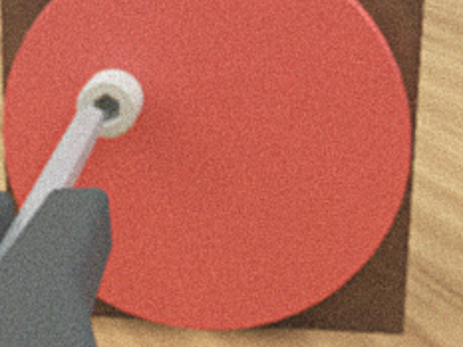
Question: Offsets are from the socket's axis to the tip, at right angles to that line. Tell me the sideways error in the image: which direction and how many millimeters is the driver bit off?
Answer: Left, 2.2 mm
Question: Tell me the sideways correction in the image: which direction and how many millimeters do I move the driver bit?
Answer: Right, 2.2 mm
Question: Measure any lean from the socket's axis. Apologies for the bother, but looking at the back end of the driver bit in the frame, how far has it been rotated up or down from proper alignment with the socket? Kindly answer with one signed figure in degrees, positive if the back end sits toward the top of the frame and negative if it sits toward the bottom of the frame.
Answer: -7°
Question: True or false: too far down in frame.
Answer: True
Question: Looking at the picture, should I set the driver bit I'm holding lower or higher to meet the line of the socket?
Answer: higher
